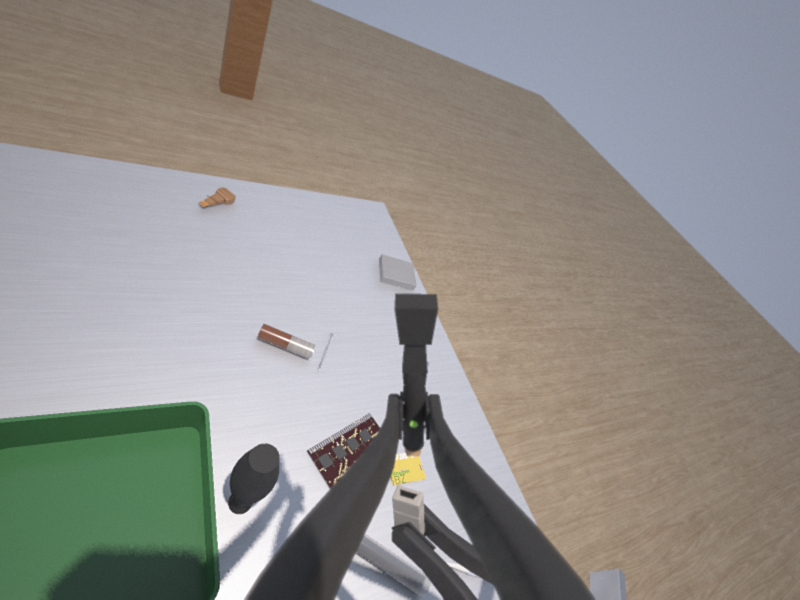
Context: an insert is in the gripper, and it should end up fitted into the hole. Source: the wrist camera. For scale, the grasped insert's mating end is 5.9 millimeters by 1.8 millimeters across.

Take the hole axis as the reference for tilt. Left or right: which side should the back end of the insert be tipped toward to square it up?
Left
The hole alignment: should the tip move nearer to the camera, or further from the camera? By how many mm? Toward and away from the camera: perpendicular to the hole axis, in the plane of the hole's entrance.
nearer, 7 mm
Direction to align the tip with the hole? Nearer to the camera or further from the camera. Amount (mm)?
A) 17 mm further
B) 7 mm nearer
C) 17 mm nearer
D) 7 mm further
B
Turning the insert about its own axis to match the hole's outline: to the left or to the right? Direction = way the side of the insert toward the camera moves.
left
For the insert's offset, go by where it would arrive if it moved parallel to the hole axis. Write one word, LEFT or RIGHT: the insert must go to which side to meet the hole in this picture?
LEFT
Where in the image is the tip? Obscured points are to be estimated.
(413, 454)
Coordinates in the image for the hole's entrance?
(407, 494)
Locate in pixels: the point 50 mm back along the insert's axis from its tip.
(415, 336)
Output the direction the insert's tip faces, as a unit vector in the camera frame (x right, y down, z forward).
[0.00, 0.86, 0.51]
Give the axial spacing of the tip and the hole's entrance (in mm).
12 mm
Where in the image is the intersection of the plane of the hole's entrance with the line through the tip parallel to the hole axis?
(413, 476)
